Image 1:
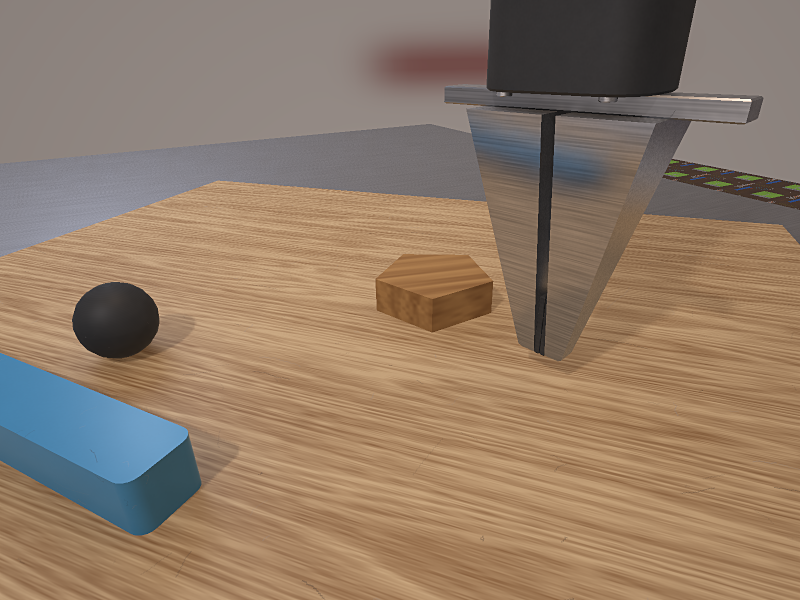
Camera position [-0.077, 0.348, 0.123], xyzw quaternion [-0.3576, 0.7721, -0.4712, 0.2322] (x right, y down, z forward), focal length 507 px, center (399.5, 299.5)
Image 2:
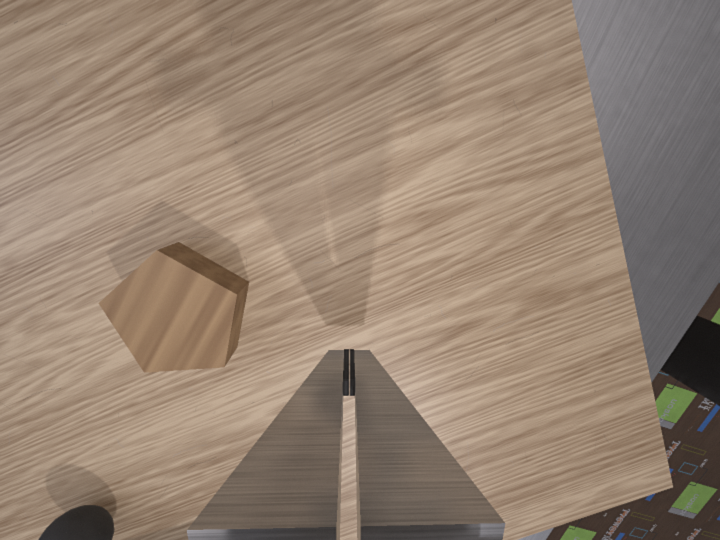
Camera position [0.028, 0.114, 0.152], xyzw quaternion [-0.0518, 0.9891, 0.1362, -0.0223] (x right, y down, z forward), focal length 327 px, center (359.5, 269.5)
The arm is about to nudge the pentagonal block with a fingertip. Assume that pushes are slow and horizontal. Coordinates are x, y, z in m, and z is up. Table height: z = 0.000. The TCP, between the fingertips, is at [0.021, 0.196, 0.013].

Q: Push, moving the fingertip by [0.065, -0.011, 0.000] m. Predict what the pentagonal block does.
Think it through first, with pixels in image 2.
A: The push goes from [349, 355] to [209, 323].
In image 2, it goes mostly left.
The center of mass is at [182, 311]. Projected to the push's height, it's at [178, 315].
The push's line passes through the center of mass.
Pushing left, through the center of mass, slides it with almost no turn.
Answer: It slides along with almost no turn.
